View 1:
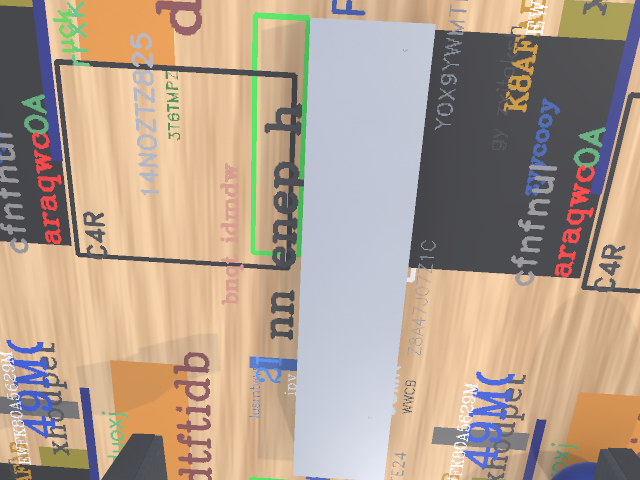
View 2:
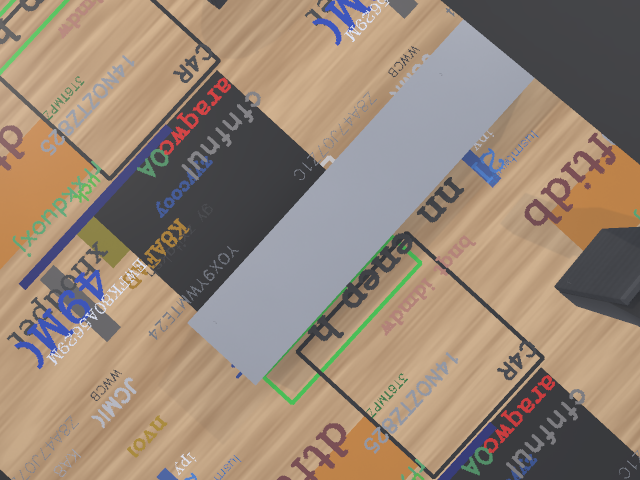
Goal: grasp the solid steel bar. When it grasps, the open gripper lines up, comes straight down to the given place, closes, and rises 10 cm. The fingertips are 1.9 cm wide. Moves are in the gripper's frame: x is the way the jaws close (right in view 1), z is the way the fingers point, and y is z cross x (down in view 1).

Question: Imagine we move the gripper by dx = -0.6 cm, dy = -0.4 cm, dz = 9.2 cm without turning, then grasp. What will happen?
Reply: The fingers miss it, and close on air.
